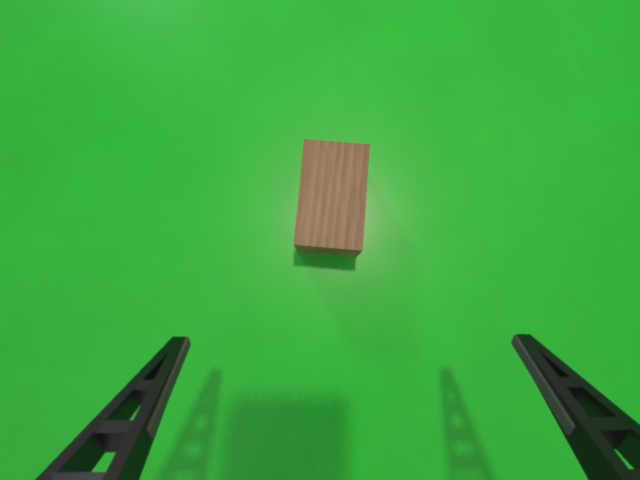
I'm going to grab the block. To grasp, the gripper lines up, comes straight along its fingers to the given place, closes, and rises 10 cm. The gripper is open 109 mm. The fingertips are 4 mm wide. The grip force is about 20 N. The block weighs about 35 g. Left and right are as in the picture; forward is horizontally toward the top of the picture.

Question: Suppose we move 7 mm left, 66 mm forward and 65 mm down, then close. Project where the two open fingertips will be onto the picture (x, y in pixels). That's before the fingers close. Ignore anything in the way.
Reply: [227, 202] and [425, 200]

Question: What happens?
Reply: It's held firmly, and lifts cleanly.
